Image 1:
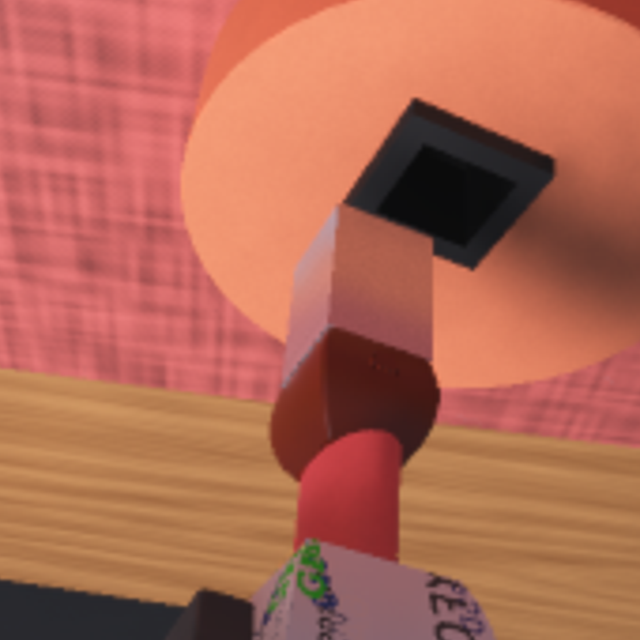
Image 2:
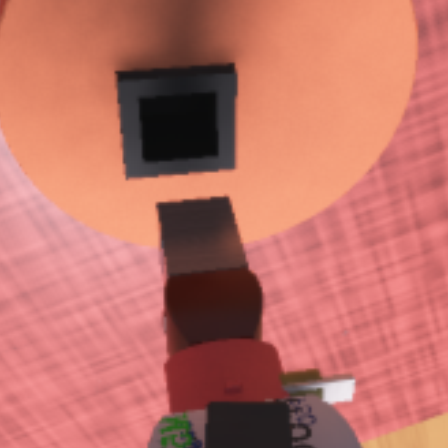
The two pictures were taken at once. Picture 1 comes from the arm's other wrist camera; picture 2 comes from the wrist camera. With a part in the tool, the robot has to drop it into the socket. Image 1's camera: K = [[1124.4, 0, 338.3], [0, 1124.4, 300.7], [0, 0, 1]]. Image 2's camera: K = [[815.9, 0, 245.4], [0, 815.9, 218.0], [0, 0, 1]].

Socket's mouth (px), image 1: [445, 198]
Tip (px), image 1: [363, 250]
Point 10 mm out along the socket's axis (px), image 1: [443, 248]
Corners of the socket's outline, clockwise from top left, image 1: [424, 143], [518, 183], [464, 247], [374, 212]
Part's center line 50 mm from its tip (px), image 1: [340, 605]
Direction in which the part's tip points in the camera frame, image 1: [0.06, -0.76, 0.65]
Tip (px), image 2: [193, 226]
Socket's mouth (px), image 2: [179, 128]
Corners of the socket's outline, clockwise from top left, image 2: [138, 97], [217, 91], [217, 156], [143, 163]
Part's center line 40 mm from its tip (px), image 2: [227, 389]
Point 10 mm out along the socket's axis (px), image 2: [186, 157]
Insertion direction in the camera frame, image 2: [-0.18, -0.63, 0.76]
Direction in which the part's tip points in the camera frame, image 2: [-0.18, -0.61, 0.77]
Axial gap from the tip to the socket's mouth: 16 mm
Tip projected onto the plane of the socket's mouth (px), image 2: [183, 176]
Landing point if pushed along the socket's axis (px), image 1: [370, 169]
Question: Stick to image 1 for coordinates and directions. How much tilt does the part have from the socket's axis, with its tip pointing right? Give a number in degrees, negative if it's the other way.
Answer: -1.0
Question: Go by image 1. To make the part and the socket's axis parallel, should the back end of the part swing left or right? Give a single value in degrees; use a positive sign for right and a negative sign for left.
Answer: -1.0
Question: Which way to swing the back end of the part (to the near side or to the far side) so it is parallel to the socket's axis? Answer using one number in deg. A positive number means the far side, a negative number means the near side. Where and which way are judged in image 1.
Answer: -0.5
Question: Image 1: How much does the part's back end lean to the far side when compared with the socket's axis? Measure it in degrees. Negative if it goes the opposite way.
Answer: 0.5
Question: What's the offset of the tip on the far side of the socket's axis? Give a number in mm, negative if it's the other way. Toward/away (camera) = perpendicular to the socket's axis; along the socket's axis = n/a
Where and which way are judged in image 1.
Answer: -5
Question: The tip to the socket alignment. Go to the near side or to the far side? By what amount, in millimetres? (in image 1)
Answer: Far side, 5 mm
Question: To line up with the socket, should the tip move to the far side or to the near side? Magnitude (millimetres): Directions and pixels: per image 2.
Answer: Near side, 12 mm
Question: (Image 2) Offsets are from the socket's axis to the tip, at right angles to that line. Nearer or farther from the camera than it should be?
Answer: farther
